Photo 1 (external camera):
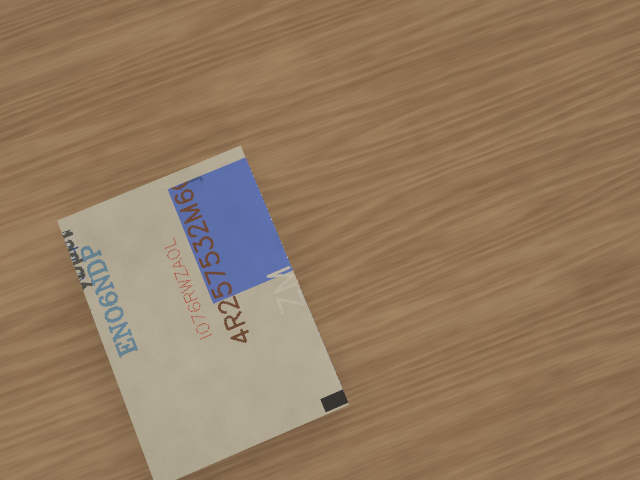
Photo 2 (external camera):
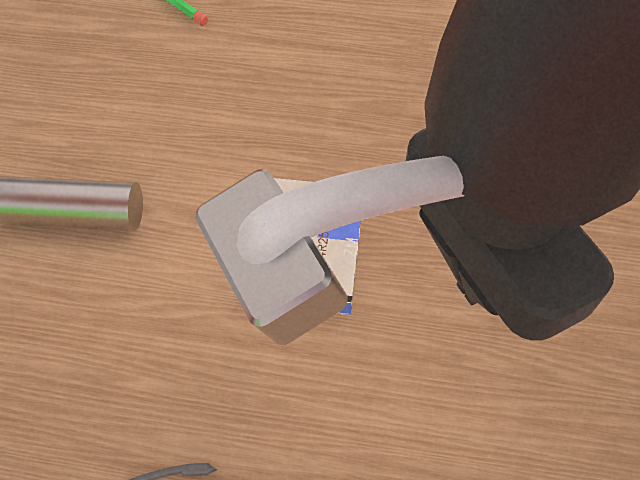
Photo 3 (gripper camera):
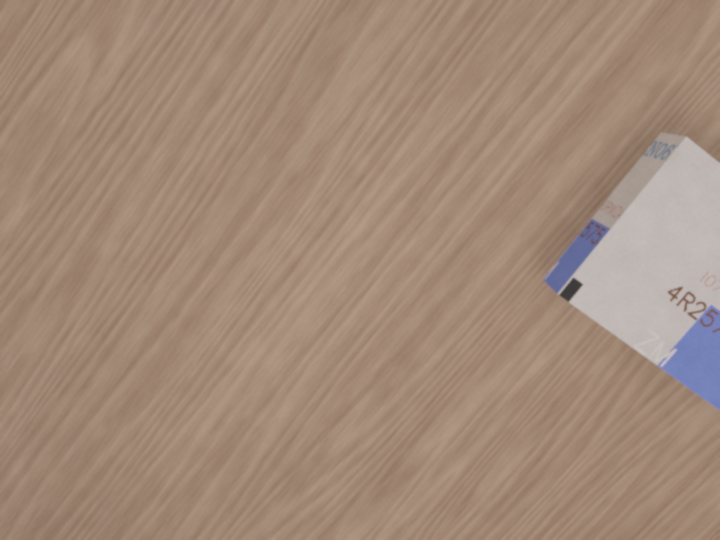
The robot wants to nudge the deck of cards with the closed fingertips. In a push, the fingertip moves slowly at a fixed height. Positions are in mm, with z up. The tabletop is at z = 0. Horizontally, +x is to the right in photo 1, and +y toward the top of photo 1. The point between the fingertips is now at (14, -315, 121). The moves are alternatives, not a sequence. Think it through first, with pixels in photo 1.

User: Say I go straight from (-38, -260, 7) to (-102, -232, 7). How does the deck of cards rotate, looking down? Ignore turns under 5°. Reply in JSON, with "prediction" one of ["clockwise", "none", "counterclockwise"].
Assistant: Center of mass: (205, 311)
Path: (394, 266) to (212, 187)
Looking along the push, its line passes 40 mm right of the center of mass.
Pushing on the right turns it counterclockwise.
Answer: {"prediction": "counterclockwise"}

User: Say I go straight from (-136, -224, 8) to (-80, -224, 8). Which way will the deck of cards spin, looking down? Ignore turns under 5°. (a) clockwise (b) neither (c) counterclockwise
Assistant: Center of mass: (205, 311)
Path: (115, 166) to (273, 164)
Looking along the push, its line passes 51 mm left of the center of mass.
Pushing on the left turns it clockwise.
Answer: a

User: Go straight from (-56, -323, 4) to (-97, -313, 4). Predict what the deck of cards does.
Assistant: Center of mass: (205, 311)
Path: (343, 454) to (222, 423)
Looking along the push, its line passes 35 mm left of the center of mass.
Pushing on the left turns it clockwise.
Answer: It slides, and turns clockwise by about 15° (seen from above).

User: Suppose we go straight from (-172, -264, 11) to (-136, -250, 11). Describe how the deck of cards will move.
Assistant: Center of mass: (205, 311)
Path: (2, 278) to (110, 236)
Looking along the push, its line passes 36 mm left of the center of mass.
Pushing on the left turns it clockwise.
Answer: It slides, and turns clockwise by about 15° (seen from above).
